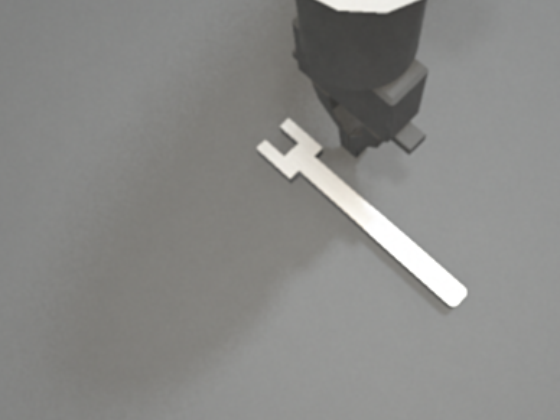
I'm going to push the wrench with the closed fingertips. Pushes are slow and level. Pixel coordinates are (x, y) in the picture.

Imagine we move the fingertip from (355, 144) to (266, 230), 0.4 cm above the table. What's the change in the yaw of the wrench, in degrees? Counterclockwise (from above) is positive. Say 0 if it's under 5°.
39
